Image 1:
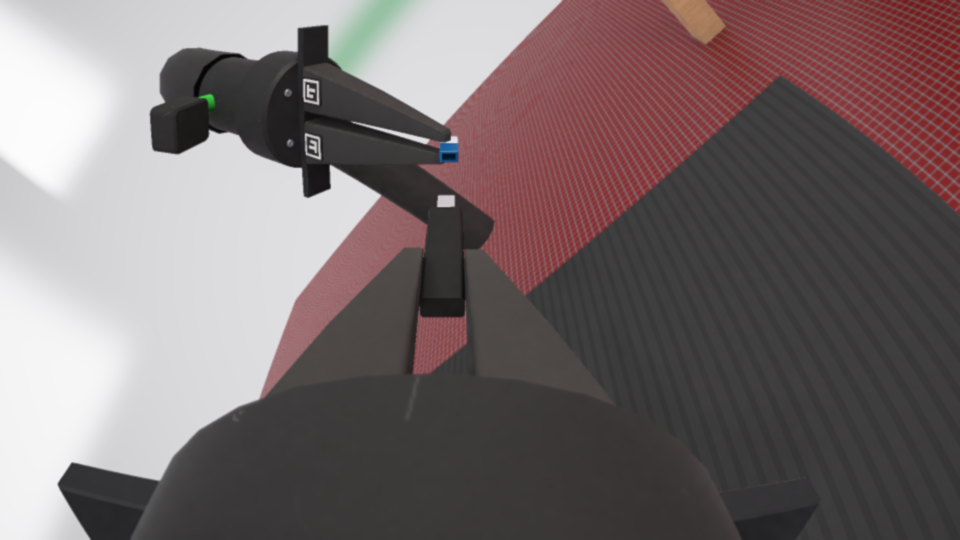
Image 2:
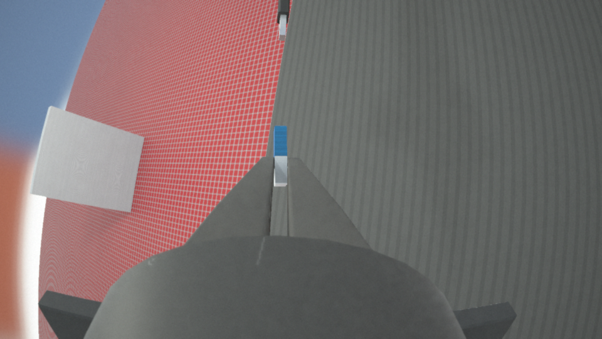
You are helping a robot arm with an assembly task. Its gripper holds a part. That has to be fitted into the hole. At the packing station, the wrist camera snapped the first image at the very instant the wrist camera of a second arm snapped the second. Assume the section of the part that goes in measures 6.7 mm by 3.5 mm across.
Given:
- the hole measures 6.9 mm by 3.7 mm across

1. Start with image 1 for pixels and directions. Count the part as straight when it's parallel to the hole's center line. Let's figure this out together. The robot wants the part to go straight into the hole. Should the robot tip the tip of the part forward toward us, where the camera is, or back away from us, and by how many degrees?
Back away from us, 2.0 degrees.
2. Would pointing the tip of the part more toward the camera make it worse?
Yes
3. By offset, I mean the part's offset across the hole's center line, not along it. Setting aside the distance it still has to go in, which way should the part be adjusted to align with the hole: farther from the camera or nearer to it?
Nearer
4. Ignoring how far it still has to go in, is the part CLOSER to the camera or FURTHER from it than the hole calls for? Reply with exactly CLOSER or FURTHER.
FURTHER
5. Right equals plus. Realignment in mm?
1.4 mm
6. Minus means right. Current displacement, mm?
1.4 mm
